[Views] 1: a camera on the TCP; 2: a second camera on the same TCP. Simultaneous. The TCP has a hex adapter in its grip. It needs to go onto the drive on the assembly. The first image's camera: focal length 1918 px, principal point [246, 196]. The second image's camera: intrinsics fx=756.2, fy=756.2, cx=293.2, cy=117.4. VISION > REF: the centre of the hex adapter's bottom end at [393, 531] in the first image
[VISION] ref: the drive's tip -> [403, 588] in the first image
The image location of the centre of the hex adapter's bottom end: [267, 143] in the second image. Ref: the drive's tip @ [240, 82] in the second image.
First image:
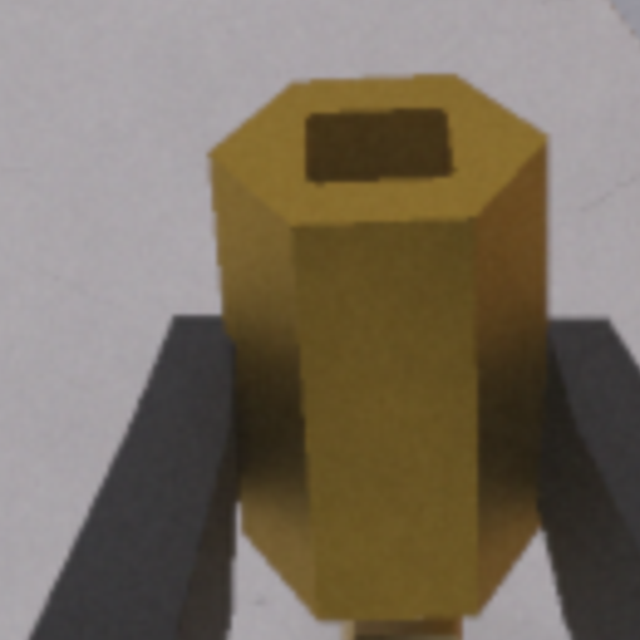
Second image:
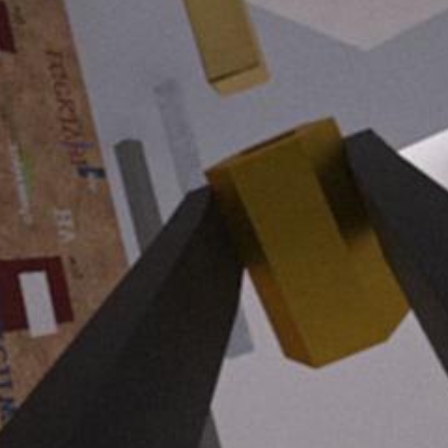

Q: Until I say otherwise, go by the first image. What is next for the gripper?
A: Tilt the hex adapter's rear end 6.0° right and 19.9° closer to the camera, pivoting on its leading end. Shift the hex adapter 1.2 mm right and 1.6 mm farther from the camera. Then slide it straight on.
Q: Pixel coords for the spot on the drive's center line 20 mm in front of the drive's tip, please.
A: [416, 461]
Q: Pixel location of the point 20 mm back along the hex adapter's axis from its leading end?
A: [384, 316]
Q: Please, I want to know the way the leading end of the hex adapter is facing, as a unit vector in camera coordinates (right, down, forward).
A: [0.07, 0.86, 0.51]
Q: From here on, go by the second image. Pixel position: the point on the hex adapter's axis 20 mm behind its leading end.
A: [315, 254]
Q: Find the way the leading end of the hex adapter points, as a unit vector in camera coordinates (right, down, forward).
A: [-0.39, -0.92, -0.06]
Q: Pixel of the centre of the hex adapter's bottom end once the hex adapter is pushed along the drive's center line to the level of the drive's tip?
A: [246, 77]
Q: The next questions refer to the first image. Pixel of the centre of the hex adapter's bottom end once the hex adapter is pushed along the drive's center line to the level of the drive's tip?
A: [386, 603]
